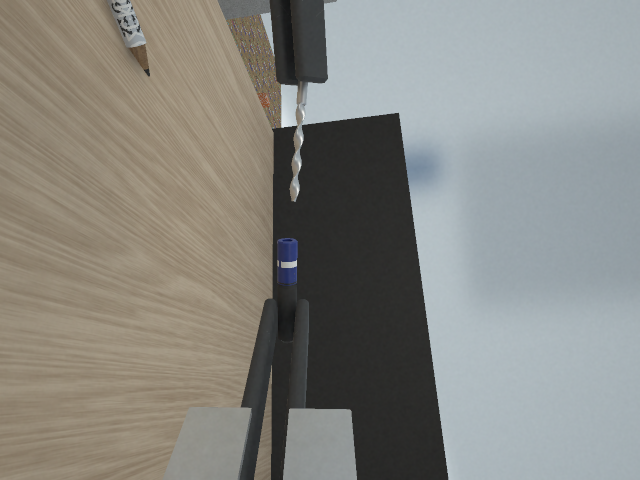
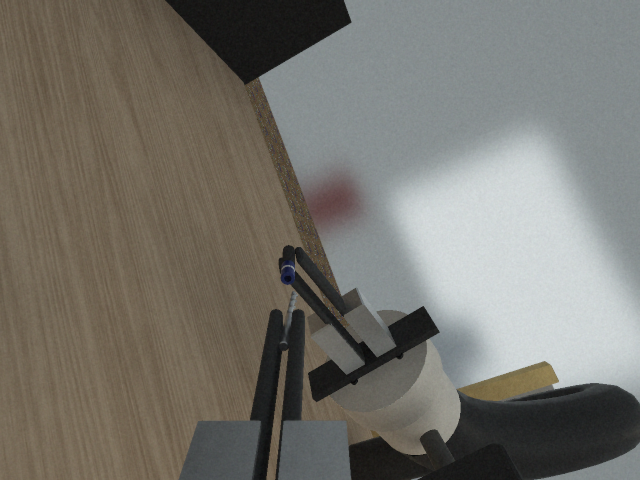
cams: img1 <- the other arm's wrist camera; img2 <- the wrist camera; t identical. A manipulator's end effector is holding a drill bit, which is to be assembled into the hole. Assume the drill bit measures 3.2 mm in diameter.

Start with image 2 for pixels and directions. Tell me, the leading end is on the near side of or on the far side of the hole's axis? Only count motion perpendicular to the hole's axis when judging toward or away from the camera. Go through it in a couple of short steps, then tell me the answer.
Image 2: leading end at (294, 294), hole at (287, 278)
Image 1: leading end at (293, 201), hole at (287, 240)
Let g be the gap along the axis, d the offset away from image 2's camera, and s the offset to the right in image 2
s ≈ 3.4 mm
In image 2 it looks 6.7 mm out along the axis: 0.44 g + 0.9 d - 0.02 s = 6.7
In image 1 it looks 12.6 mm out along the axis: 0.97 g - 0.19 d - 0.16 s = 12.6
Solving: g = 13.7 mm, d = 0.8 mm
Answer: Far side
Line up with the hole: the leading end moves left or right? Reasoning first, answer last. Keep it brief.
Leading end at (294, 294), hole at (287, 278)
Gap along the axis ≈ 13.7 mm
Pushed straight in, it lands at (294, 280)
Its miss has a component of 7.2 px right
Scale that way ≈ 2.1 px/mm
Offset = 7.2 / 2.1 = 3.4 mm
Answer: Left
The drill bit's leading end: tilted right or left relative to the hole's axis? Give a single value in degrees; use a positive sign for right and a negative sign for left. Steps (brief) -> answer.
Leading end at (294, 294)
50 mm back along its center line: (285, 338)
If it were straight, that would be at (294, 366)
The difference has a component of 10.2 px left
At about 3.1 px/mm, that's 10.2 / 3.1 = 3.3 mm
Its tail end leans asin(3.3 / 50) = 4° that way, so its leading end points right
Answer: 4
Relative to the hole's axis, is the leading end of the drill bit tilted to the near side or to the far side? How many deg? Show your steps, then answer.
If it were straight, the drill bit would be seen about 28° from end-on
It's seen about 17° from end-on
Its tail end leans 28 - 17 = 11° to the near side, so its leading end points to the far side
Answer: Far side, 11°
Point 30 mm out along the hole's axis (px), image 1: (287, 149)
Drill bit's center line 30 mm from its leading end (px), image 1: (301, 107)
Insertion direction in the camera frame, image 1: [-0.02, 0.97, 0.25]
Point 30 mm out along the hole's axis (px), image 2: (286, 311)
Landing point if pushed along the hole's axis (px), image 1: (293, 242)
